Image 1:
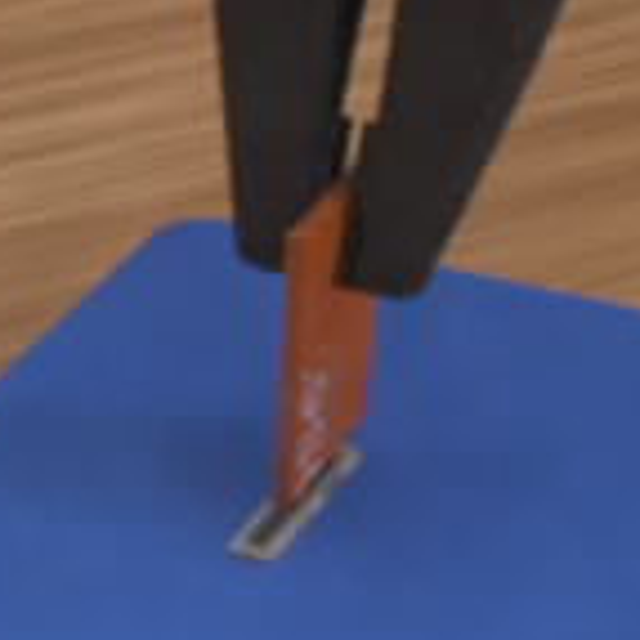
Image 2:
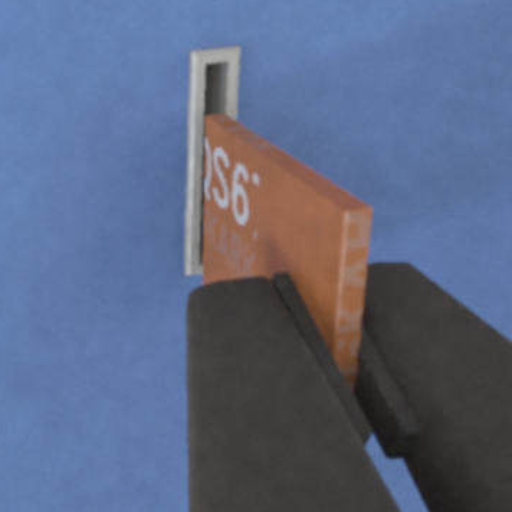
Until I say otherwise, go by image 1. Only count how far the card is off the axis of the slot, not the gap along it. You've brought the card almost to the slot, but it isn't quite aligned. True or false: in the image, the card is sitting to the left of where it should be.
False
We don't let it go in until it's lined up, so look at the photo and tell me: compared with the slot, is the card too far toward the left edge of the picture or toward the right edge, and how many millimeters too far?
Toward the right edge, 2.4 mm
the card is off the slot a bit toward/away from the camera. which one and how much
away, 4.4 mm
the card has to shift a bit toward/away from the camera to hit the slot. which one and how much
toward, 4.4 mm
